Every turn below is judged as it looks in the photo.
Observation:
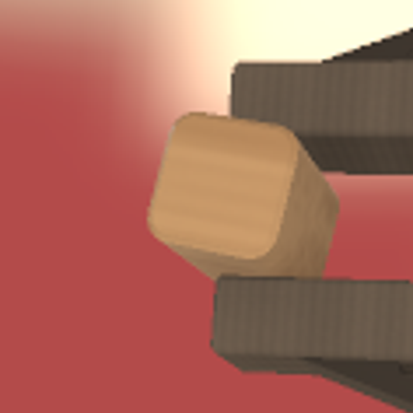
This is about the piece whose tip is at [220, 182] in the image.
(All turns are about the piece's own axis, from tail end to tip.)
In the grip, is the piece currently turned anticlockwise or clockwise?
clockwise
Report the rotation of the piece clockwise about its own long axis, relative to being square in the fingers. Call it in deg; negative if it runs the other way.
10
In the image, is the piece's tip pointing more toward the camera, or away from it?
toward
